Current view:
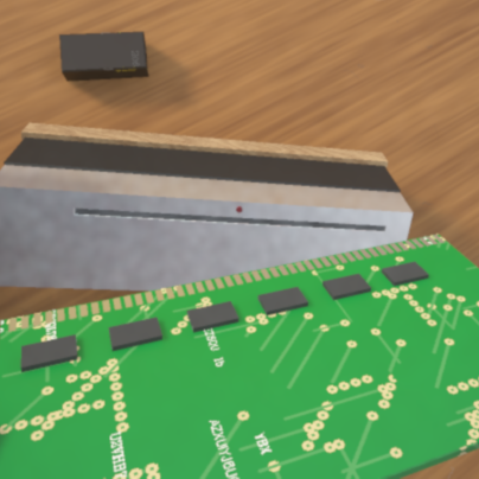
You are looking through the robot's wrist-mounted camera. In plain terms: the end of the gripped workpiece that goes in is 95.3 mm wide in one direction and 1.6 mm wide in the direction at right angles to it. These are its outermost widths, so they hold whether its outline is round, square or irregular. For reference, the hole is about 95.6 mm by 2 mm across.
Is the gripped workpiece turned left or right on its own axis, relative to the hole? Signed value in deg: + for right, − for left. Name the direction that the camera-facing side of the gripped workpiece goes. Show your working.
Across its leading end, its midline runs from (16, 320) to (429, 238)
Matched to the hole, that would run from (13, 299) to (425, 254)
So it's rolled about 6° left
Answer: -6

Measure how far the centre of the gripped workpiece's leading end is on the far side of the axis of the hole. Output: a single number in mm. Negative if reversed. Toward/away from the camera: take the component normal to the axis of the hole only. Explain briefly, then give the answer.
Leading end at (251, 273), hole at (238, 220)
Gap along the axis ≈ 54.7 mm
Pushed straight in, it lands at (241, 170)
Its miss has a component of 49.7 px toward the camera
Scale that way ≈ 2.94 px/mm
Offset = 49.7 / 2.94 = 16.9 mm
Answer: -16.9

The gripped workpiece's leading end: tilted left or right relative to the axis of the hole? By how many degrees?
Left, 14°
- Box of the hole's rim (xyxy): [82, 208, 379, 231]
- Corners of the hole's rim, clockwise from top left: (82, 208), (379, 226), (378, 231), (82, 214)
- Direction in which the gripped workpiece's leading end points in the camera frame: [-0.40, -0.38, 0.83]
